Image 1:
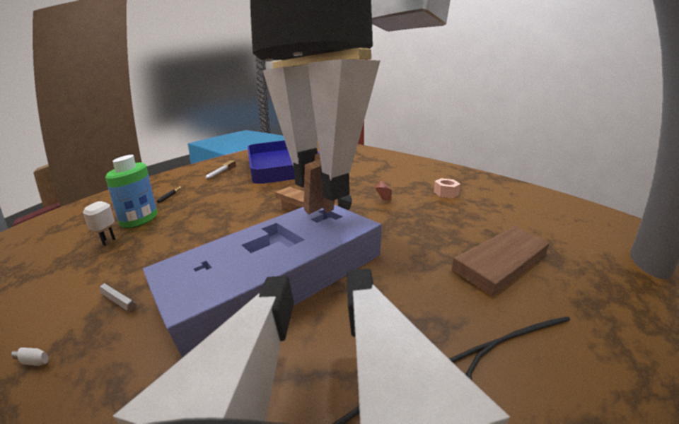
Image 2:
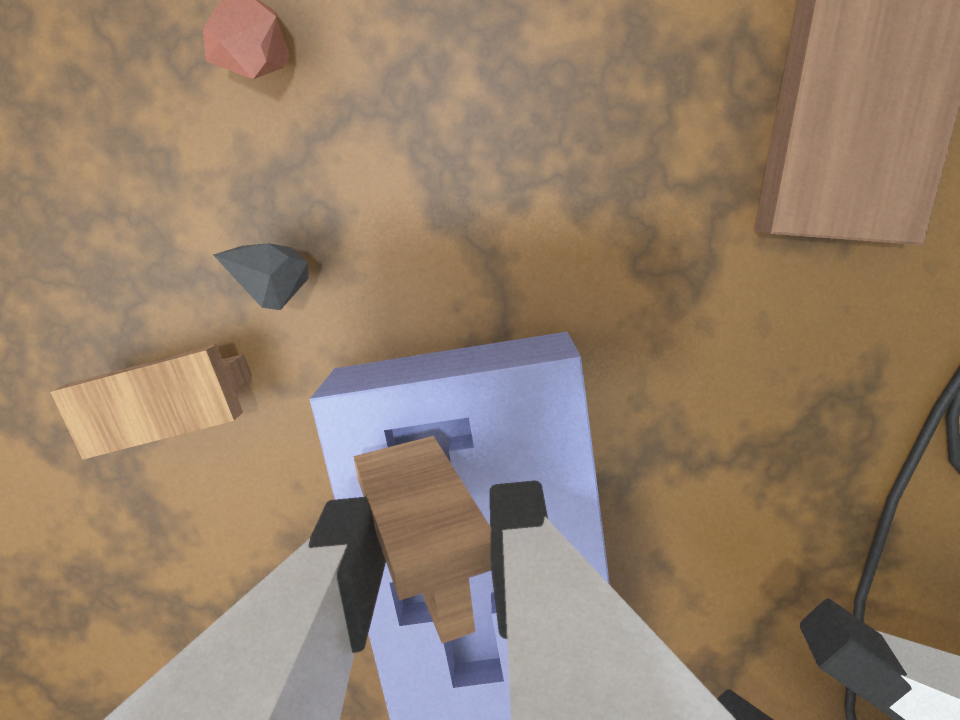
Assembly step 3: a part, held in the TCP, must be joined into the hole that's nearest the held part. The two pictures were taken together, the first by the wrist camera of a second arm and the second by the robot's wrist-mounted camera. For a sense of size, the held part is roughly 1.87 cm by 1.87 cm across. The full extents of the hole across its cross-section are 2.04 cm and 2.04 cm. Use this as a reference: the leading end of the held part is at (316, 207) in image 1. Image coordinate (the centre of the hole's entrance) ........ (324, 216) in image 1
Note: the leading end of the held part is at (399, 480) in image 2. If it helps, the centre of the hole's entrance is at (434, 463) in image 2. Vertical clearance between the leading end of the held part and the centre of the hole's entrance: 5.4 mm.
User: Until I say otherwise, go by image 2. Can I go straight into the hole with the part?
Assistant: Not yet. Tilt the part's rear end 21° left, pivoting on its tip. Roll it 3° counterclockwise, as seen from its rear end. Shift the part 6.9 mm right and 3.7 mm toward the camera. Then guide it straight in.

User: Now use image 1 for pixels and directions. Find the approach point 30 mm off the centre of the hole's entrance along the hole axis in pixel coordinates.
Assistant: (322, 178)

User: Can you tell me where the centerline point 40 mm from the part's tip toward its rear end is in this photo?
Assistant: (319, 164)

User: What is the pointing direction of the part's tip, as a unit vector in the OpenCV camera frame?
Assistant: [-0.10, 0.71, 0.70]

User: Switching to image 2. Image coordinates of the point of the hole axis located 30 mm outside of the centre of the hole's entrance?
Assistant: (421, 528)

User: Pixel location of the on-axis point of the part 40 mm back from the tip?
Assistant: (451, 594)

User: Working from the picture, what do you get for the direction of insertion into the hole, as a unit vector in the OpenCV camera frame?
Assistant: [0.01, -0.27, 0.96]

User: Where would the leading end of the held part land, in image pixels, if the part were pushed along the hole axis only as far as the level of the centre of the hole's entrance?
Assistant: (402, 470)

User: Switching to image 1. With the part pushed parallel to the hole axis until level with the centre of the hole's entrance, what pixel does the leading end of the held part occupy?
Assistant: (316, 213)

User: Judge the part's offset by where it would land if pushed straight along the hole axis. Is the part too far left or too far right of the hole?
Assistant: left

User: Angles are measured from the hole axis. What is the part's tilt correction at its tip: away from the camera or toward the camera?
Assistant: The tip needs 20° toward the camera.

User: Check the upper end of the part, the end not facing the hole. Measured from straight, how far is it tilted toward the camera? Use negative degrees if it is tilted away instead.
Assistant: 20°
